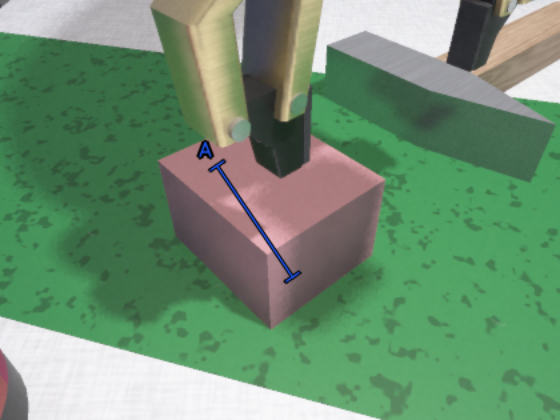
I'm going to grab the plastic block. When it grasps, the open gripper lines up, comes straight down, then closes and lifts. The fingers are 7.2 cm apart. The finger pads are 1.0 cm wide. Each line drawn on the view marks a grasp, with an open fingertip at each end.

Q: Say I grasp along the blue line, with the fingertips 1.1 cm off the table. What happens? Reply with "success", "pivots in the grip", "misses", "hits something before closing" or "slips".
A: hits something before closing
